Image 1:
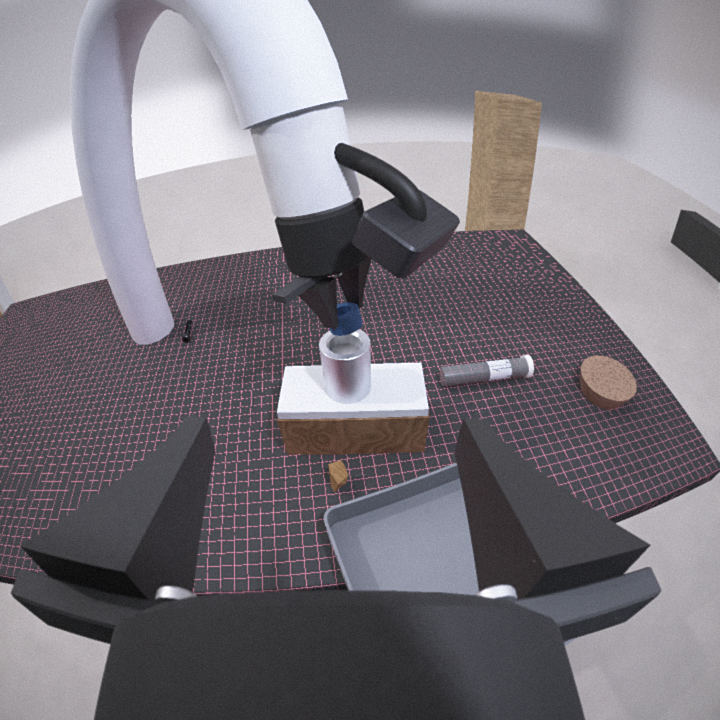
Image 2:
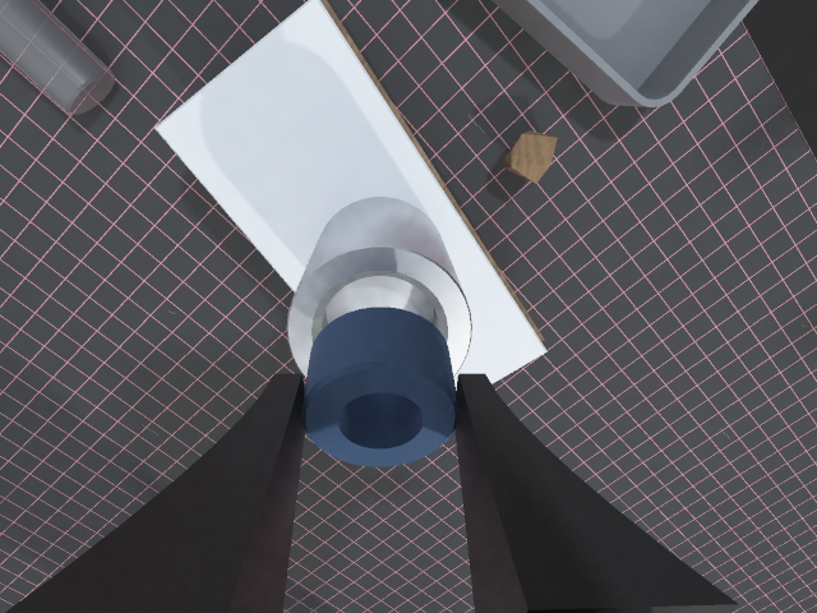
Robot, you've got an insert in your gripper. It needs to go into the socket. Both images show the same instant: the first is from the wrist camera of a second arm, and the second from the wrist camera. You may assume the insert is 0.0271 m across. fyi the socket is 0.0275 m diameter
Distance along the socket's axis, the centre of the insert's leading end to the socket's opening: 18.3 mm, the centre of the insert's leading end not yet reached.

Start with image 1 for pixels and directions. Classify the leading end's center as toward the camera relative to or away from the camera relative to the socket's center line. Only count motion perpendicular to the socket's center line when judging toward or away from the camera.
Toward
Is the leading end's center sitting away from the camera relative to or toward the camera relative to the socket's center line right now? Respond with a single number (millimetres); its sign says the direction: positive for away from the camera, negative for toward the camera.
-2
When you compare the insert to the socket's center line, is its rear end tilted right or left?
Left
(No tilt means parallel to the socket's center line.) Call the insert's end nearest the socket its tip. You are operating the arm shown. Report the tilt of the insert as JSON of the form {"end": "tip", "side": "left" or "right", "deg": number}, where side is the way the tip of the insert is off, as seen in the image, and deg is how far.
{"end": "tip", "side": "right", "deg": 10.9}
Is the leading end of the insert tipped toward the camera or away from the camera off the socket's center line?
Toward
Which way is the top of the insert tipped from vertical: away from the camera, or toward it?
away
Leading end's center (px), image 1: (346, 326)
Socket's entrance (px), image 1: (344, 342)
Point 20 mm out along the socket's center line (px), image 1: (343, 323)
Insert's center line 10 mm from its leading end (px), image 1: (343, 315)
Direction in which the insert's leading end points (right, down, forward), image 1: [0.24, 0.79, 0.57]
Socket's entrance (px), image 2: (380, 334)
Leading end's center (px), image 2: (380, 362)
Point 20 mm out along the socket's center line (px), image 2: (379, 381)
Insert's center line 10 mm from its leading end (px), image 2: (380, 401)
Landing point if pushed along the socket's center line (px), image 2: (380, 322)
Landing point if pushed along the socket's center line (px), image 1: (347, 343)
